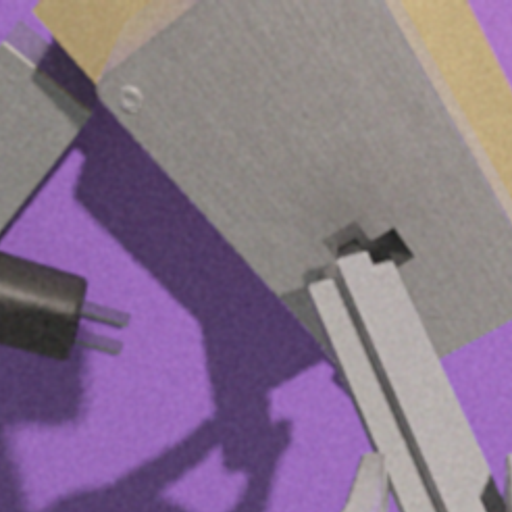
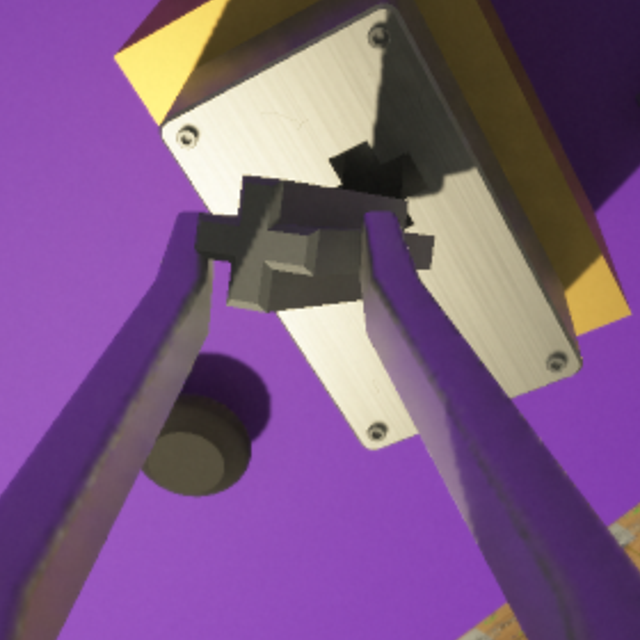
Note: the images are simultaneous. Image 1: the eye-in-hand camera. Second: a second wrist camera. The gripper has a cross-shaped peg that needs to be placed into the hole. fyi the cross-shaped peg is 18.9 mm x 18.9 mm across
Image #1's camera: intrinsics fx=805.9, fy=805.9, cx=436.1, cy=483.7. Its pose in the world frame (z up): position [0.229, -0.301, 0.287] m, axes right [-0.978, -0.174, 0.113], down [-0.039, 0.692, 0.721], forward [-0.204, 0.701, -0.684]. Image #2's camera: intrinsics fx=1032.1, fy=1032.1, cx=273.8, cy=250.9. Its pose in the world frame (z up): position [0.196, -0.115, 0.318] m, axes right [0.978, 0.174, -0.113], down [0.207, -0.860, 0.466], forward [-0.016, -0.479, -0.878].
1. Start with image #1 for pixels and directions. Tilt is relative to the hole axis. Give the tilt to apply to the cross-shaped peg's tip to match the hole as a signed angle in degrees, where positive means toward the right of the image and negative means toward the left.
+17°
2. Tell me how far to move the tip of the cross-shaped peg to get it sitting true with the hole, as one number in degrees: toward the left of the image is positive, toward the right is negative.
-17°
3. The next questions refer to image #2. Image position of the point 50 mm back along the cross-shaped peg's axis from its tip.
[293, 244]
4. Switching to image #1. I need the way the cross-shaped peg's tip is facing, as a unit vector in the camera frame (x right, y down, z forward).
[-0.39, -0.89, 0.24]
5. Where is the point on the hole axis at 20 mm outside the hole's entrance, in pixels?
[370, 316]
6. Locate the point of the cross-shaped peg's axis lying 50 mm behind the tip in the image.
[441, 485]
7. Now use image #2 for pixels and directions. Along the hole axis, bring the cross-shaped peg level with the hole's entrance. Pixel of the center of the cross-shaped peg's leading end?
[389, 216]
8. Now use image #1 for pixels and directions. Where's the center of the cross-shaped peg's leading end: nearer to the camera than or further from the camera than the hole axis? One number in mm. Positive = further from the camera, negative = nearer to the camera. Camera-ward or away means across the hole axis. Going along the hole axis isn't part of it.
-5.5
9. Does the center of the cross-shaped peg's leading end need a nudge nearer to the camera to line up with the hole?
No
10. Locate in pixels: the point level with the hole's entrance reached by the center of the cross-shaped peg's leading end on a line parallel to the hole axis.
[346, 245]
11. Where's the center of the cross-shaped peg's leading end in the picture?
[348, 277]
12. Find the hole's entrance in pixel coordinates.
[365, 265]
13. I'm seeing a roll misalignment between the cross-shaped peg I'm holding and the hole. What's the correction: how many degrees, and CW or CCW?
31° CCW
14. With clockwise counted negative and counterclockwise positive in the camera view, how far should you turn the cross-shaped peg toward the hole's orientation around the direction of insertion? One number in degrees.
+31°
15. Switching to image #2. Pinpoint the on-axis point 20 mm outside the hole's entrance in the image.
[368, 235]
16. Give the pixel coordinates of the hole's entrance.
[371, 192]
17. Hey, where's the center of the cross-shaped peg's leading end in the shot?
[388, 246]
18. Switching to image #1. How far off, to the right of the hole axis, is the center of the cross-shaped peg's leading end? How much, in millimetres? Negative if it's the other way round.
-3.9
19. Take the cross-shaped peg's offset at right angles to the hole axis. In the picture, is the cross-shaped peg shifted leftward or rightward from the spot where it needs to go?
It's shifted leftward.
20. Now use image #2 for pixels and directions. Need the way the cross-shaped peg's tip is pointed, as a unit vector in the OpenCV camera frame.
[0.39, 0.00, 0.92]
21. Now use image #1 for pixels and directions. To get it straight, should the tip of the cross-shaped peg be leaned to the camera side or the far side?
Lean it 27° to the far side.
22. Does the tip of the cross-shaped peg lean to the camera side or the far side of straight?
It leans to the camera side, by 27°.
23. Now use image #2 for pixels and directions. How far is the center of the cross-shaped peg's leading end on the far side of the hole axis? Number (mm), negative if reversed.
5.4
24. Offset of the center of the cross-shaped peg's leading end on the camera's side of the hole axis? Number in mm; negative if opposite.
-5.4
